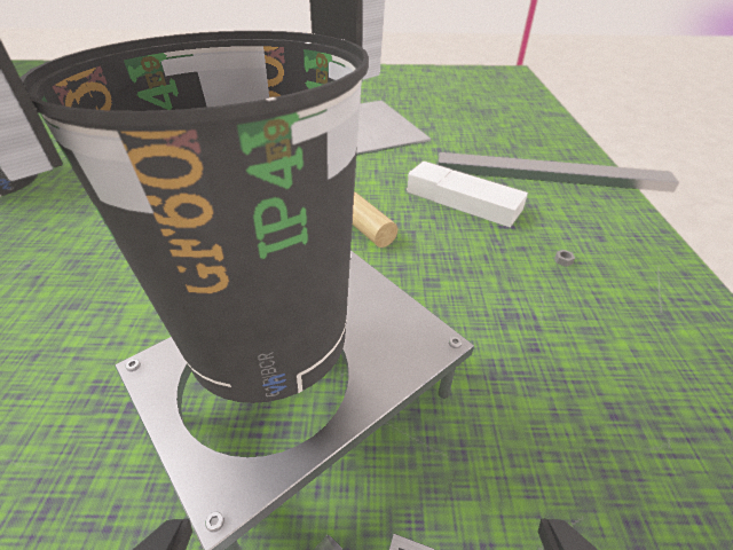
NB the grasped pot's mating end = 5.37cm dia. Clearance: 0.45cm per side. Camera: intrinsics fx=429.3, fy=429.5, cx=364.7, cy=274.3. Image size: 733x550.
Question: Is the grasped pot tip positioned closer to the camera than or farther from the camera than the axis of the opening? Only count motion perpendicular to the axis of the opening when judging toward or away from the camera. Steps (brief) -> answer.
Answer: Tip at (268,337), opening at (265,375)
Gap along the axis ≈ 18.1 mm
Pushed straight in, it lands at (275,368)
Its miss has a component of 3.4 px farther from the camera
Scale that way ≈ 2.14 px/mm
Offset = 3.4 / 2.14 = 1.6 mm
Final answer: Farther

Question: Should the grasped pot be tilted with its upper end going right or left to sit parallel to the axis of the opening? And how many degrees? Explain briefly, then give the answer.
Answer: Tip at (268,337)
50 mm back along its center line: (241,213)
If it were straight, that would be at (243,218)
The difference has a component of 0.5 px left
At about 3.74 px/mm, that's 0.5 / 3.74 = 0.1 mm
Its upper end leans asin(0.1 / 50) = 0° that way
Final answer: 0°

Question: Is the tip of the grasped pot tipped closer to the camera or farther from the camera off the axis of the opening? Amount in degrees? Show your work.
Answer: Tip at (268,337)
50 mm back along its center line: (241,213)
If it were straight, that would be at (243,218)
The difference has a component of 5.4 px farther from the camera
At about 1.98 px/mm, that's 5.4 / 1.98 = 2.7 mm
Its upper end leans asin(2.7 / 50) = 3° that way, so its tip points closer to the camera
Final answer: Closer, 3°

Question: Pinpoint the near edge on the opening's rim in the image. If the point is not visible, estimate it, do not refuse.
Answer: (281,451)

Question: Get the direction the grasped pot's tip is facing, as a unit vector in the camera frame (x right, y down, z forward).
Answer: [0.01, 0.78, 0.62]

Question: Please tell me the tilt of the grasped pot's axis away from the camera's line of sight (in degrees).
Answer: 45°

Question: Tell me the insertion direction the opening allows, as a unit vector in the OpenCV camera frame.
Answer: [-0.01, 0.75, 0.66]

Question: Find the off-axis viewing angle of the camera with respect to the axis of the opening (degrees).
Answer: 37°

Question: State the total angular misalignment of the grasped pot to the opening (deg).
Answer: 3°
